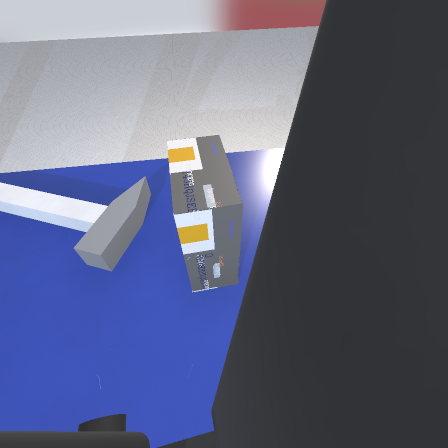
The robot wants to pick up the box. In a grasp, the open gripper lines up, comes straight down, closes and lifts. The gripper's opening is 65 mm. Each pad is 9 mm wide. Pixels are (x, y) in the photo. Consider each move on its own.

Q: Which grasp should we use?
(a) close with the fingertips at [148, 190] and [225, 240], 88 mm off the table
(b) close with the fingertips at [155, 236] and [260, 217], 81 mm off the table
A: (b)

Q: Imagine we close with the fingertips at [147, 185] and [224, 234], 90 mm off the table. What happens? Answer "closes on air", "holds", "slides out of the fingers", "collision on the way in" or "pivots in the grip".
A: slides out of the fingers

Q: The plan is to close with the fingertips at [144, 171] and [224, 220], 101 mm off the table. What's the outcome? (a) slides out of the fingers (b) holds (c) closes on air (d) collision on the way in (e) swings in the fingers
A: c

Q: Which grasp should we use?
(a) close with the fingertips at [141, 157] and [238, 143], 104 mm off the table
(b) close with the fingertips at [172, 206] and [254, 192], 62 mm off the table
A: (b)

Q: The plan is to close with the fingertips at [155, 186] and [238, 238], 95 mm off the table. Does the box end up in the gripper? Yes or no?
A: No

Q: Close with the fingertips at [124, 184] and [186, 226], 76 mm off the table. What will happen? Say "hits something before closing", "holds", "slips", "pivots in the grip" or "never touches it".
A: hits something before closing

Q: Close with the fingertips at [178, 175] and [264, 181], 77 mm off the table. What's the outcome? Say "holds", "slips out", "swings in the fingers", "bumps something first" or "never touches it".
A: bumps something first

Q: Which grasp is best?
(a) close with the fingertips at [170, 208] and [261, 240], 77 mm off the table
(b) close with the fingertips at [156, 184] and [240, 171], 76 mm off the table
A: (b)
